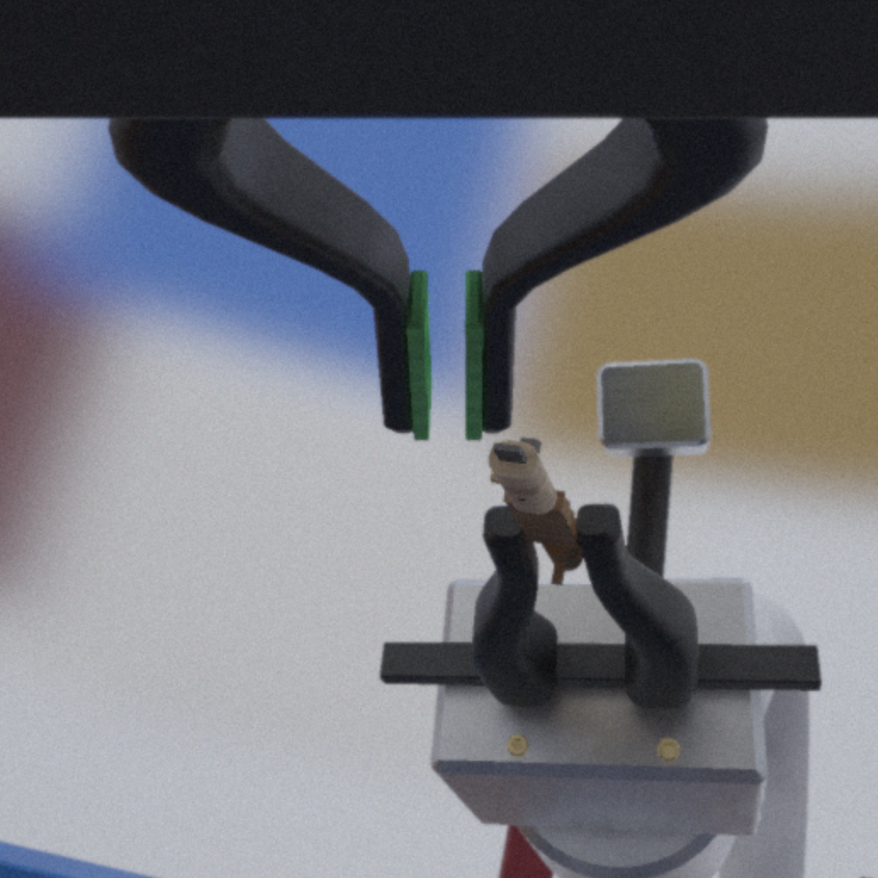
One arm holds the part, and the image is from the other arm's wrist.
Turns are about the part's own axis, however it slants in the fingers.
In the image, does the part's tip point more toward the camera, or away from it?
Toward
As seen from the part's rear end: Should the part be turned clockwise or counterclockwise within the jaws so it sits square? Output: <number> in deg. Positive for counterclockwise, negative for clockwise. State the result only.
-10
